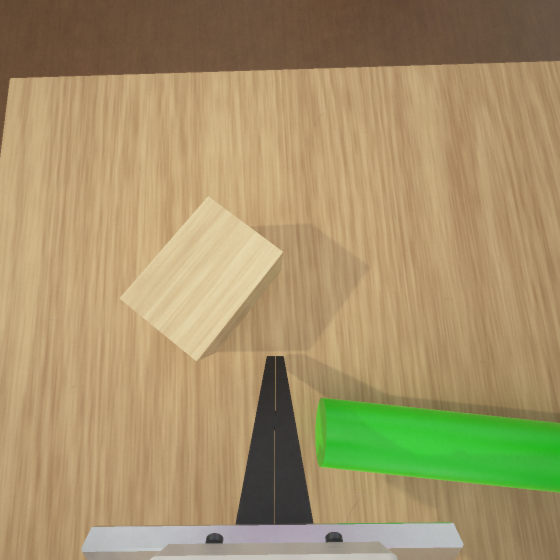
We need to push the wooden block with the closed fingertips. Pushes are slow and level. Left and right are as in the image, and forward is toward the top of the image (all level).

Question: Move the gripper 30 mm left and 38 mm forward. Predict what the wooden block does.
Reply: It slides along with almost no turn.

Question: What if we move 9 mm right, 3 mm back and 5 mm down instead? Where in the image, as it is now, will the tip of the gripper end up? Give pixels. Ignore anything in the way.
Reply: (289, 365)

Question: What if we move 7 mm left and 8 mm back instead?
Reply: (263, 374)

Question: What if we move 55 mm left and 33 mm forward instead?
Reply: (184, 303)
